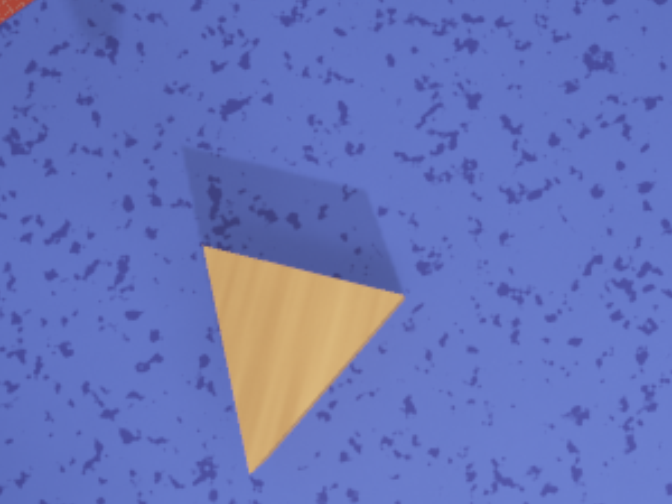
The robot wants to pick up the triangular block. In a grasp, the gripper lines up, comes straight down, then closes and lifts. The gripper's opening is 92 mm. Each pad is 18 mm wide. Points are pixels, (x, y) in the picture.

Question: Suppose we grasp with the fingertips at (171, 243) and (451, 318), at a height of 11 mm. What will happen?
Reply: It's held firmly, and lifts cleanly.
